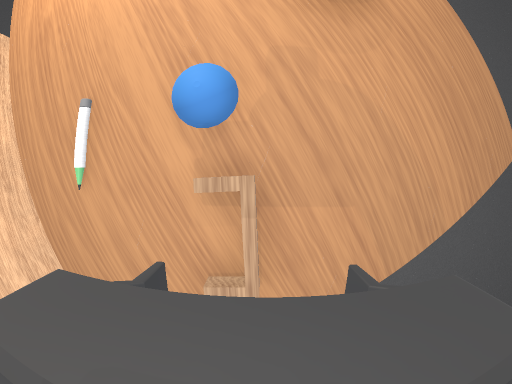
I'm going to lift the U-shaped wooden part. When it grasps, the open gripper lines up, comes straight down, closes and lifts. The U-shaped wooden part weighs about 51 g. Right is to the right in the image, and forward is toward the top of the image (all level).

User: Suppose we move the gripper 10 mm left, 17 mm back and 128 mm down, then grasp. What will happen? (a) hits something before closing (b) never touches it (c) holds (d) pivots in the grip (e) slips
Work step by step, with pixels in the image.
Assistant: Open fingertips: [202, 242] and [293, 244]
Their height above the table: 8 mm
Way in: clear.
The fingers overlap it by 20 mm from their tips.
Width at the pads: 14 mm
Once gripped, the pads press on it head-on.
Weight: about 51 g
Center of mass: [238, 238], 14 mm horizontally from the middle of where it's gripped
The pads can hold that.
Answer: c

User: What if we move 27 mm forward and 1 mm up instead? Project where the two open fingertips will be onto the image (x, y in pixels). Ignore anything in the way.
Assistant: [160, 233] and [352, 236]

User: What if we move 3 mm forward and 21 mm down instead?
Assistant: [178, 261] and [335, 263]
